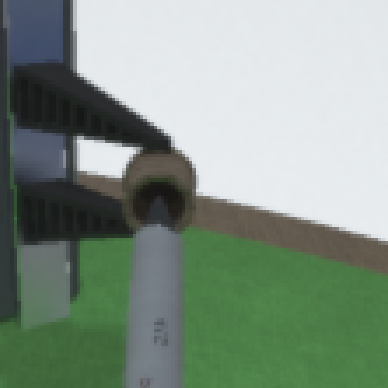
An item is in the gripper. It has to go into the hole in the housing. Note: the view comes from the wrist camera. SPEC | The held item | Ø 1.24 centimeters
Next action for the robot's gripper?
Swing the item's back end 22 deg closer to the camera, pivoting on its leading end. Move the item 3.0 mm farther from the camera. Then guide it straight in.
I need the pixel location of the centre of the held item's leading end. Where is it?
(159, 197)
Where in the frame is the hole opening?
(158, 207)
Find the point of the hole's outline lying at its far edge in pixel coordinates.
(158, 231)
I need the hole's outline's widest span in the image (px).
53
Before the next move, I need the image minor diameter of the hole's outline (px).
49
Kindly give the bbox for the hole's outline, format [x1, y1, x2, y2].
[132, 182, 185, 231]
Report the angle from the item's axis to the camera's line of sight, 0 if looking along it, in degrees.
38
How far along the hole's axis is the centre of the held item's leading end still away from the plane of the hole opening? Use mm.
Hard to tell from this far: about 0 to 13 mm. A closer look would help.
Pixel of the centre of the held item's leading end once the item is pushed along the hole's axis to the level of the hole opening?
(159, 196)
